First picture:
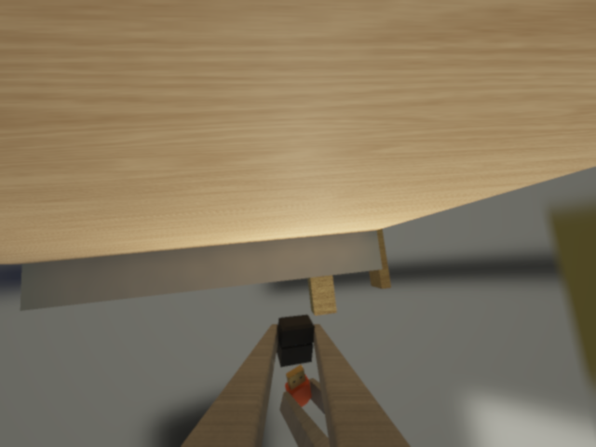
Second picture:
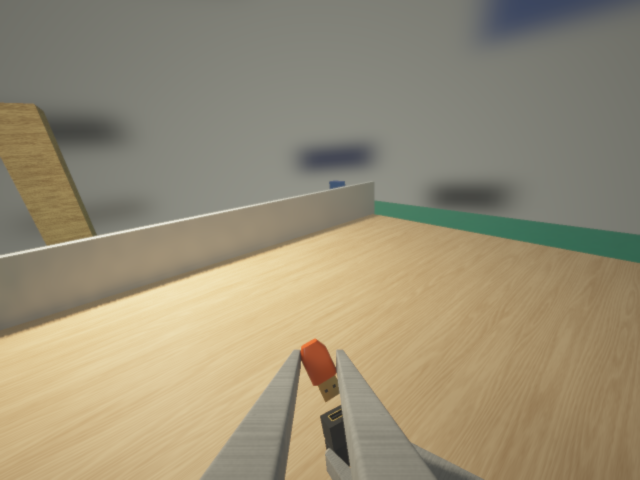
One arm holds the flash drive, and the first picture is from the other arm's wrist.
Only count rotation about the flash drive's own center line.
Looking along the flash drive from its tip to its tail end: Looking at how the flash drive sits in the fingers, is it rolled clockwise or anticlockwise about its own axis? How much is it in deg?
clockwise, 12 degrees
